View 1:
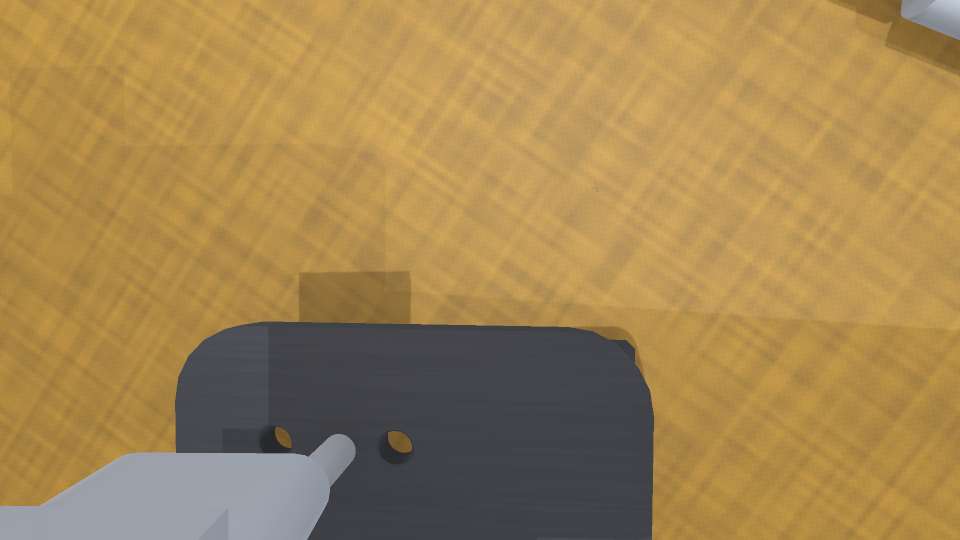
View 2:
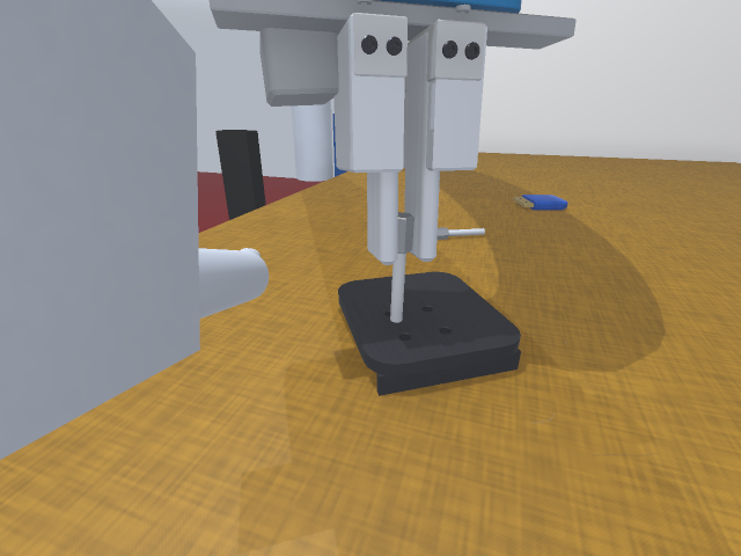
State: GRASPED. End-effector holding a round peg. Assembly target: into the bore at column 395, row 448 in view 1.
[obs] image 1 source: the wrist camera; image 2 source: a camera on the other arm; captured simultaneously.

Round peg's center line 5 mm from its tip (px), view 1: [328, 462]
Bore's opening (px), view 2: [390, 313]
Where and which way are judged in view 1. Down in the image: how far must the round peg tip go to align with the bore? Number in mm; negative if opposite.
0.0
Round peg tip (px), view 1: [339, 450]
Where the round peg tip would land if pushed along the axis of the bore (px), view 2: [396, 322]
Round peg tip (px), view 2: [396, 319]
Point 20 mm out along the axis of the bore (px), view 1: [355, 503]
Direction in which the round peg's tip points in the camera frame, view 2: [-0.02, 0.91, 0.41]
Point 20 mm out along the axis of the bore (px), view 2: [391, 275]
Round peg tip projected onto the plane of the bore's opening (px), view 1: [343, 446]
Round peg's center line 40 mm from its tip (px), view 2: [400, 235]
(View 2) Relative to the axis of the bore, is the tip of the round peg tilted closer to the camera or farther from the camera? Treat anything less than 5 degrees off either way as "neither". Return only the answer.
neither
